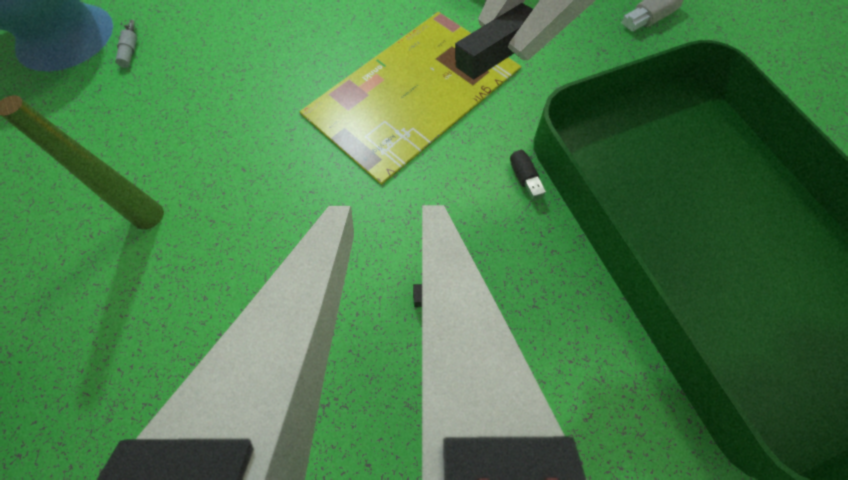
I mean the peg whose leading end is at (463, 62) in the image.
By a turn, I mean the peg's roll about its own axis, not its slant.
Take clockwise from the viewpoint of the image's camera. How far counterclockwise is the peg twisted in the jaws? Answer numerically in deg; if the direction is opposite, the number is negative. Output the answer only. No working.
+7
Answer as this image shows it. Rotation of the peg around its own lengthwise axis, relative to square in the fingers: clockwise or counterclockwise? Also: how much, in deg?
7° counterclockwise
